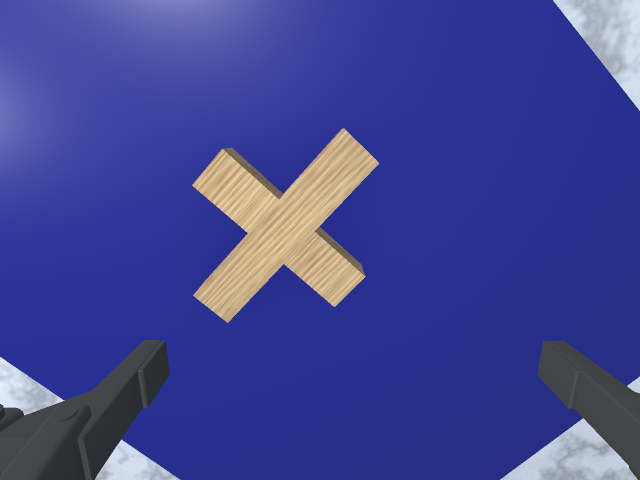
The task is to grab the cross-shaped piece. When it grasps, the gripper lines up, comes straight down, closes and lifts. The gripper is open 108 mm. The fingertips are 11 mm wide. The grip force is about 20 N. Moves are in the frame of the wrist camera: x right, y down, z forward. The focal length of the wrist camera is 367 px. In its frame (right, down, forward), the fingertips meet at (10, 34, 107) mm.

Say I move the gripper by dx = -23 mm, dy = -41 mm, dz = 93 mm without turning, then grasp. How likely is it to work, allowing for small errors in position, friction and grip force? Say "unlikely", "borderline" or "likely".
likely
